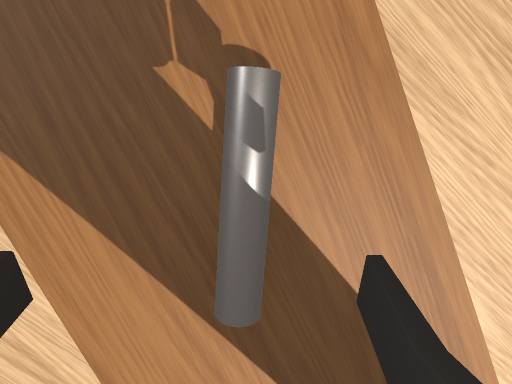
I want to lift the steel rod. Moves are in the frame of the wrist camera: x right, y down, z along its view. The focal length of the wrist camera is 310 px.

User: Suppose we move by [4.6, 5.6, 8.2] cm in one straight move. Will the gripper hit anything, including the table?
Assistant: No.

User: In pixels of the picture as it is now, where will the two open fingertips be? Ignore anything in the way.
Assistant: [223, 339] and [395, 340]

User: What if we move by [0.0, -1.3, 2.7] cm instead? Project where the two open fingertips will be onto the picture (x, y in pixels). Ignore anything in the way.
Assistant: [79, 221] and [335, 224]

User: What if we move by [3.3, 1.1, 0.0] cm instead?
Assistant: [145, 316] and [481, 319]
